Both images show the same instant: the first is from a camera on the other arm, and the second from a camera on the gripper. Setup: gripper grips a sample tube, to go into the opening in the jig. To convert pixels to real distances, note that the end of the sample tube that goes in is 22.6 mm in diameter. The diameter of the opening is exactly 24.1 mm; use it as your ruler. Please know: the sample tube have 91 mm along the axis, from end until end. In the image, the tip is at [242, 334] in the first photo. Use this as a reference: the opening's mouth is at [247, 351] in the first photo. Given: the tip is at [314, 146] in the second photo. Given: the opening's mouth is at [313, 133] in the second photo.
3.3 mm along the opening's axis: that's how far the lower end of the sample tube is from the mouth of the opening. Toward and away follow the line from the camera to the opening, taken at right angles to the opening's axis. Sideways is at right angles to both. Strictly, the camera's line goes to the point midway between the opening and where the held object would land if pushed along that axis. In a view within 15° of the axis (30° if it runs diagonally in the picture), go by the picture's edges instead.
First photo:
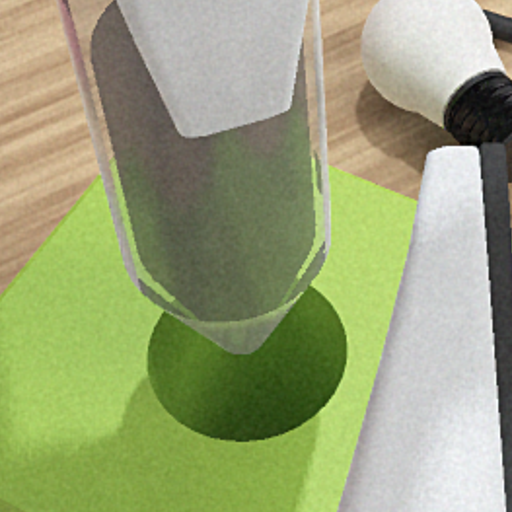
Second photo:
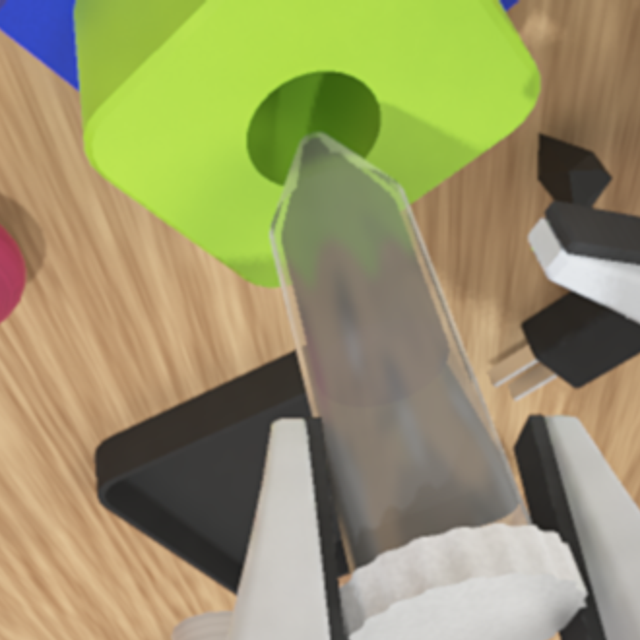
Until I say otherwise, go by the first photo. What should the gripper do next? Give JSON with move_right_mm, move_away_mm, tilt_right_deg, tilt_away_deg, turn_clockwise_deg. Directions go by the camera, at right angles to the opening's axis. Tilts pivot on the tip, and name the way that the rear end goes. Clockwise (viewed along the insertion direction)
{"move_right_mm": 0.3, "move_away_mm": -0.5, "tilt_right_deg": 0, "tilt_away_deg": 0, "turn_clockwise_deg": 0}
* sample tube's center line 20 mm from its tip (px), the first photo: [226, 235]
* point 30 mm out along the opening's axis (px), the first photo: [224, 199]
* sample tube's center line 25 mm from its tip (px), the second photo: [345, 245]
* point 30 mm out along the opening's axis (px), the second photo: [350, 251]
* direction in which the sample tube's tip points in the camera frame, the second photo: [-0.13, -0.82, 0.56]
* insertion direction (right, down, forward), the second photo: [-0.12, -0.82, 0.57]
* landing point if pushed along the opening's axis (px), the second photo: [310, 134]
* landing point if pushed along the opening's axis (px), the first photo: [244, 348]
